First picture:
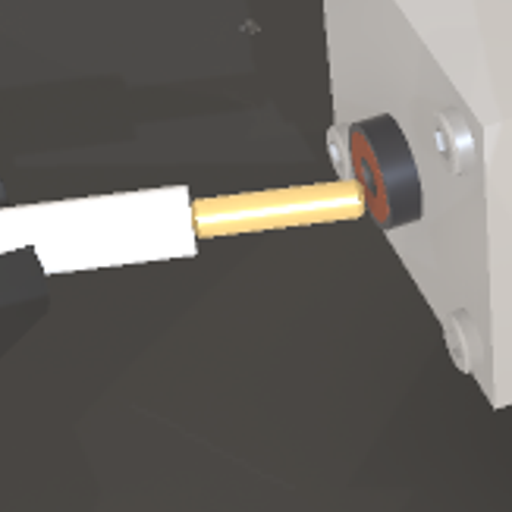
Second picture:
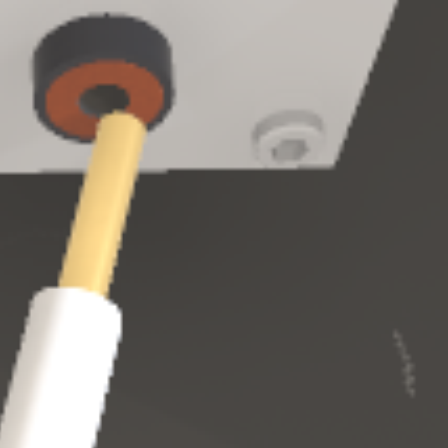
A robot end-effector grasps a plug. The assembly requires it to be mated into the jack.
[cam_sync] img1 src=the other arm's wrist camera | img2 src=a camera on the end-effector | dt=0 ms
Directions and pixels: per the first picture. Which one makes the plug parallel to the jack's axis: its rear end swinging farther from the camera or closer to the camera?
closer

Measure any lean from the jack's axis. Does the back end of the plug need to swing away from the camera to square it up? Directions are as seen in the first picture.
No

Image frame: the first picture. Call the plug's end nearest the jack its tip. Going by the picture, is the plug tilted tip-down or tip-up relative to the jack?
tip-down

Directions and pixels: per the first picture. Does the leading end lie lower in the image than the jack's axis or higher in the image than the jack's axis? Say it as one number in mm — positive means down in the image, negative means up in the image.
2

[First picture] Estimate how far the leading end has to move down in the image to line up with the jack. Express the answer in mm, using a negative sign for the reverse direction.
-2
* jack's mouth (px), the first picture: (369, 177)
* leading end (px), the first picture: (363, 197)
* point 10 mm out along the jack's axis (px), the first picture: (280, 204)
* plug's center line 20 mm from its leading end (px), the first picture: (172, 222)
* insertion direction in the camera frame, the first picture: [0.92, -0.31, 0.25]
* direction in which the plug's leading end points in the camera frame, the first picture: [0.99, -0.13, 0.07]
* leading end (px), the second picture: (123, 122)
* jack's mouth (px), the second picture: (104, 101)
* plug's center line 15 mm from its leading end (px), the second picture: (85, 279)
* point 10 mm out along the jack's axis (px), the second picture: (110, 206)
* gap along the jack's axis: 1 mm
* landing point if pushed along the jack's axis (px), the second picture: (122, 108)
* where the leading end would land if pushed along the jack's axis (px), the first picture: (375, 193)

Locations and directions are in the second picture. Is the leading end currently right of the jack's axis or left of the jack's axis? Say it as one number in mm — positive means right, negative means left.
2

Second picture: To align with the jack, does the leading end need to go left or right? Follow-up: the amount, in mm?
2 mm left

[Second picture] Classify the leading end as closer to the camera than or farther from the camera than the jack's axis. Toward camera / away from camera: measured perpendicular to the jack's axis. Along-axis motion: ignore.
farther
